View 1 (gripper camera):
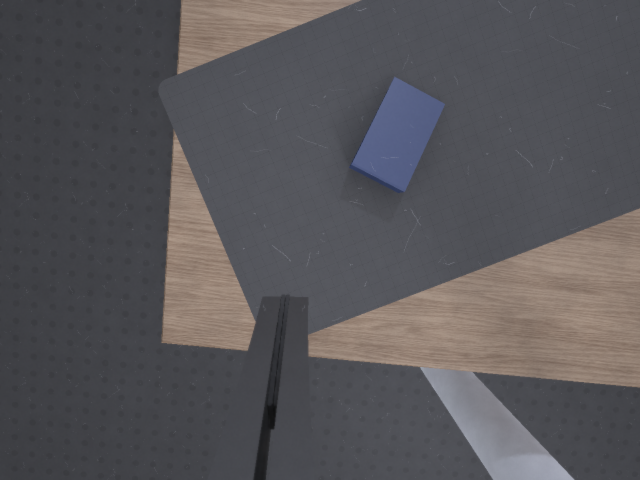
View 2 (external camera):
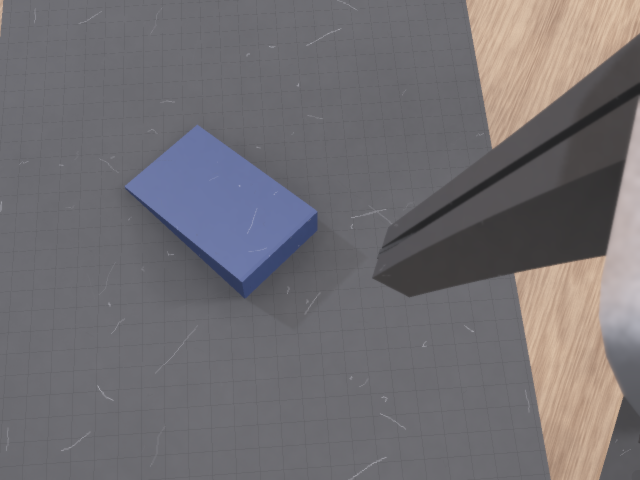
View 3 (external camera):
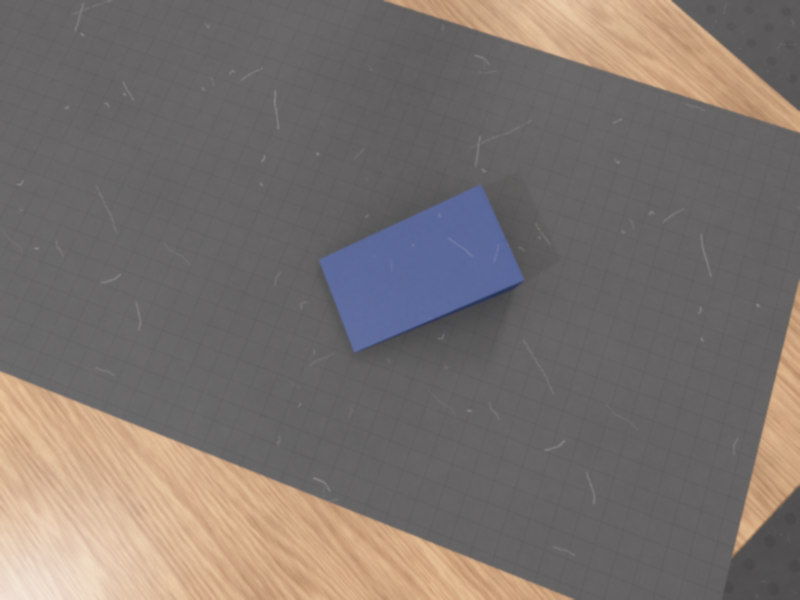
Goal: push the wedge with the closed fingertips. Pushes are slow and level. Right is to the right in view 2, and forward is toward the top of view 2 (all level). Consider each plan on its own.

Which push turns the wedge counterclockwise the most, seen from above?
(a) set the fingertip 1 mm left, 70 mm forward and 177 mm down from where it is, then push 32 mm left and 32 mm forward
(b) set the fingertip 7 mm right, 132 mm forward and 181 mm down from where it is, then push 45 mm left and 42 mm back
(a)

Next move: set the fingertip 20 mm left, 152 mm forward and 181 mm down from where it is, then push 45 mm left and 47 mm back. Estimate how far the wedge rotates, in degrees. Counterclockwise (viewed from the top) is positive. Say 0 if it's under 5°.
0

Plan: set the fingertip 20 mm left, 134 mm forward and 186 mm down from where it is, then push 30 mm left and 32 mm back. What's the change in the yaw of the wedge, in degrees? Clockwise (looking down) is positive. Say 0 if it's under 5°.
20

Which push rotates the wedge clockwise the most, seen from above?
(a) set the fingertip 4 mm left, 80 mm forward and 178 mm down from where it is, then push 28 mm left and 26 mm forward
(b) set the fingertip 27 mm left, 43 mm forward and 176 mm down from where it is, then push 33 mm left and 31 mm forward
(b)

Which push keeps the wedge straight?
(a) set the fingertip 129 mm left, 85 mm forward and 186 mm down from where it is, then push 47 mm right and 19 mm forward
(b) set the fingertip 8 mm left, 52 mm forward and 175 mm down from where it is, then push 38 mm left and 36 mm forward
(b)

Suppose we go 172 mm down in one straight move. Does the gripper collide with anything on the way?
No
